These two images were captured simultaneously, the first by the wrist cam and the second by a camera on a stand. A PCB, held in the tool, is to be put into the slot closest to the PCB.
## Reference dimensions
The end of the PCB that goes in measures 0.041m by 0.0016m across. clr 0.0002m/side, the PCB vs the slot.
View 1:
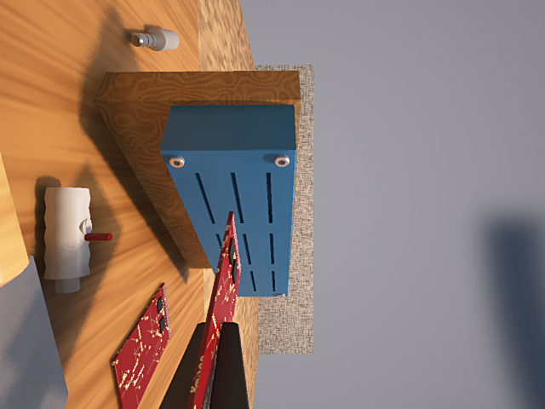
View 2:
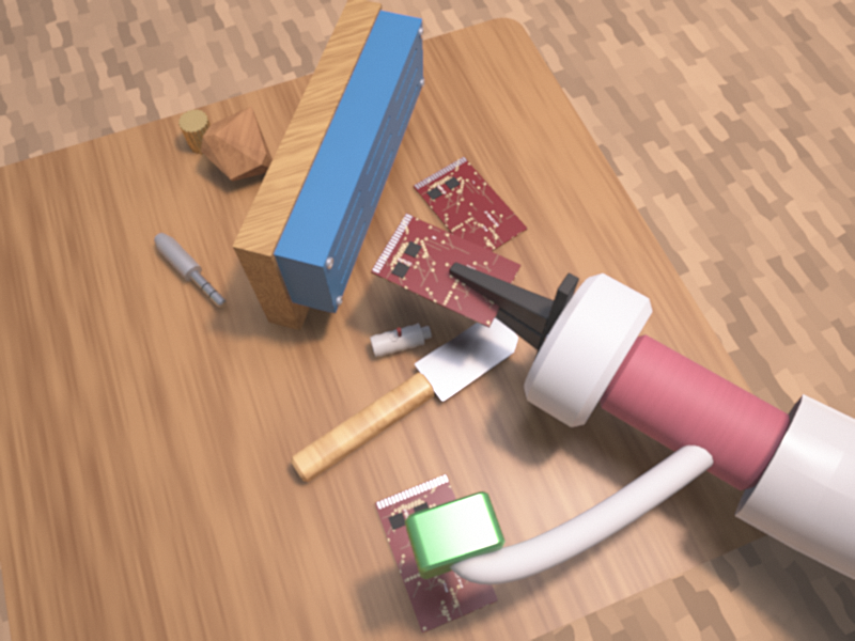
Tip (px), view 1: (235, 242)
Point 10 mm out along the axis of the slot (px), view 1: (236, 219)
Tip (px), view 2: (388, 242)
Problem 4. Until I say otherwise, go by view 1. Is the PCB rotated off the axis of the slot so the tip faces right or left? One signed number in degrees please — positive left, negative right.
-5
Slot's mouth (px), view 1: (237, 200)
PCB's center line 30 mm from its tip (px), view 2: (438, 265)
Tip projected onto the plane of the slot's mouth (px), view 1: (238, 203)
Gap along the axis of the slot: 21 mm
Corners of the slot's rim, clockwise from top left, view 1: (230, 172), (234, 172), (243, 223), (240, 223)
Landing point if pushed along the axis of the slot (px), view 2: (352, 233)
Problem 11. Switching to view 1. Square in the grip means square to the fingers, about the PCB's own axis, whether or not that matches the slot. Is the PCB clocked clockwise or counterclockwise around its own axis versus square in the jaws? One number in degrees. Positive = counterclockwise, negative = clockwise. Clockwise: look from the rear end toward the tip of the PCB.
0
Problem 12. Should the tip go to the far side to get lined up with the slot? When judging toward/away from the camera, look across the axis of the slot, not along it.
No
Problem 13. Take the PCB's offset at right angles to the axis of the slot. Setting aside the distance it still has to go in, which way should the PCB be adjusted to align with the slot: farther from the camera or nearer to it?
Nearer
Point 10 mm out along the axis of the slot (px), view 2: (368, 241)
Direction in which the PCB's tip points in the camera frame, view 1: [0.06, -0.72, 0.69]
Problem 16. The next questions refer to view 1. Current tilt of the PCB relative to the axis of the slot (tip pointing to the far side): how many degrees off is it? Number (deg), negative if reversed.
10
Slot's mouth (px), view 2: (350, 237)
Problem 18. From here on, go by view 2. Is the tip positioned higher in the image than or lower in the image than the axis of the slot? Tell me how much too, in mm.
Higher, 2 mm
